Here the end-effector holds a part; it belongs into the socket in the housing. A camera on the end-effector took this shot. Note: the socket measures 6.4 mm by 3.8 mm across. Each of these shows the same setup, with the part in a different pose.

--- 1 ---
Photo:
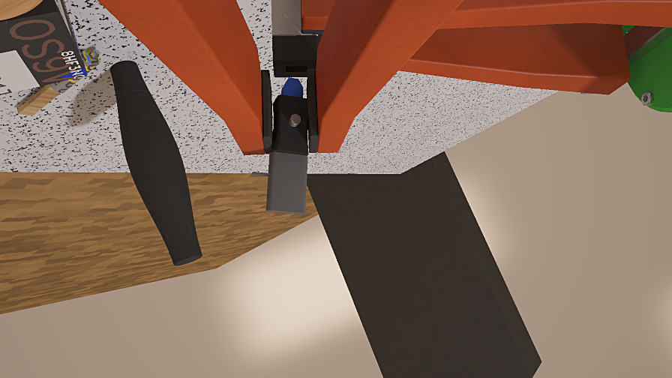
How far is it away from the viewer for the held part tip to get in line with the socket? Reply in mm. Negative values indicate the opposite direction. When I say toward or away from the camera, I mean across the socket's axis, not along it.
2.8

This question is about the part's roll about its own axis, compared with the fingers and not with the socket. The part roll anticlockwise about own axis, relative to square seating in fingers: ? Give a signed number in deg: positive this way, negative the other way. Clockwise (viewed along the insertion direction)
-14

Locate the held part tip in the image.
(293, 79)

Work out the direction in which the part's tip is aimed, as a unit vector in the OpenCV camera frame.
[0.04, -0.98, 0.19]

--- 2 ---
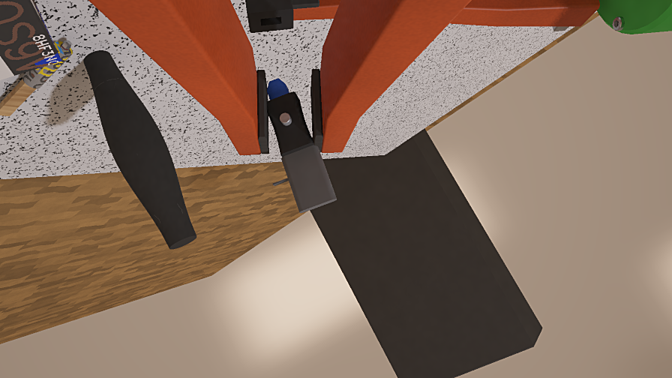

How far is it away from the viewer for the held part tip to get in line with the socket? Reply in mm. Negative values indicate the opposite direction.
-0.1

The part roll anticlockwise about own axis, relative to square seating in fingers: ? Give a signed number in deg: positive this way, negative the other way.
12

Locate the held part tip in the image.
(274, 80)

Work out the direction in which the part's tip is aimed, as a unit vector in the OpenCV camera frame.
[-0.33, -0.92, 0.19]

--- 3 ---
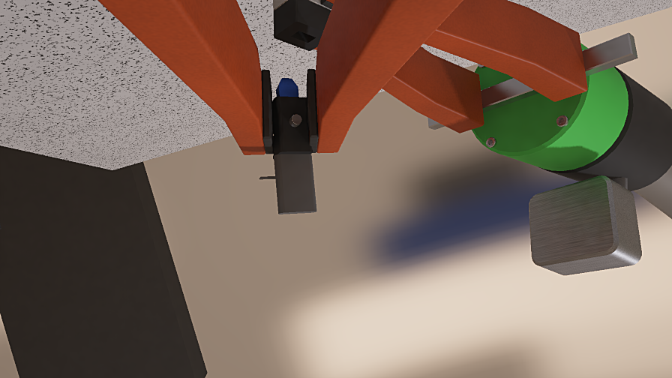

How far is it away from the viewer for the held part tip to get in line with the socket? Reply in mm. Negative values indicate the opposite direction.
-6.7

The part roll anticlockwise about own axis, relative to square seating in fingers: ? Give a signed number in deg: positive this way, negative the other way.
-17

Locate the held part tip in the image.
(286, 79)

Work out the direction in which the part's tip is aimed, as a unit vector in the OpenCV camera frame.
[-0.10, -0.98, 0.16]

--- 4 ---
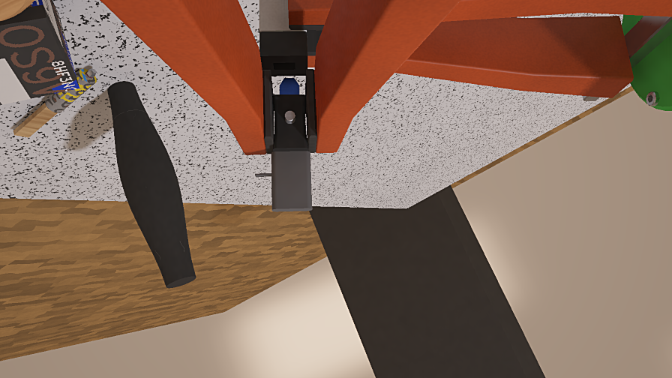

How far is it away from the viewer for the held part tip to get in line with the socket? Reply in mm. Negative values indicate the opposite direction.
-2.6

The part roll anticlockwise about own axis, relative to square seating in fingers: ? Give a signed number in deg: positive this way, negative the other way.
0

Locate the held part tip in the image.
(289, 79)

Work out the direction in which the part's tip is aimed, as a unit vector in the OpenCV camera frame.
[-0.04, -0.97, 0.25]

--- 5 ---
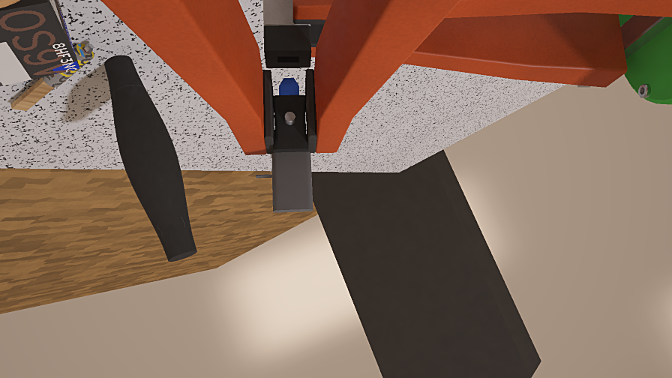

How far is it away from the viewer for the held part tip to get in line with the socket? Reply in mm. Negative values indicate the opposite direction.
0.0

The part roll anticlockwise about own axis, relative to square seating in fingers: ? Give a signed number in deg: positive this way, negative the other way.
0

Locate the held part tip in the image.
(288, 79)

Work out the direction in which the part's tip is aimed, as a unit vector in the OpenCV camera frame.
[-0.05, -0.97, 0.23]

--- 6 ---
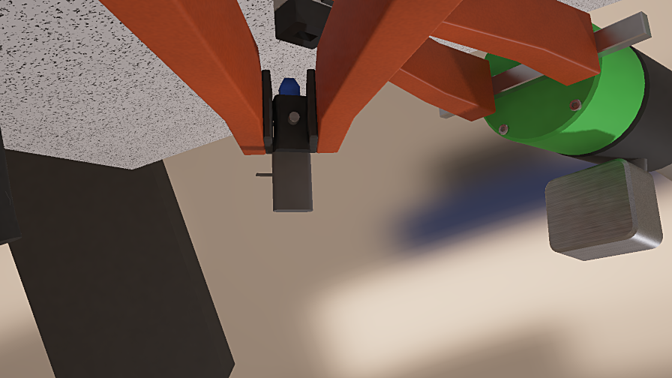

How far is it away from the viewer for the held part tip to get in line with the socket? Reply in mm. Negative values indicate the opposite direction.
-8.0

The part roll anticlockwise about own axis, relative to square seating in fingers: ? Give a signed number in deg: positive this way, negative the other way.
-11

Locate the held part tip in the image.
(288, 79)

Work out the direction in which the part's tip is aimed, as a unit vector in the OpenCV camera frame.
[-0.05, -0.97, 0.23]
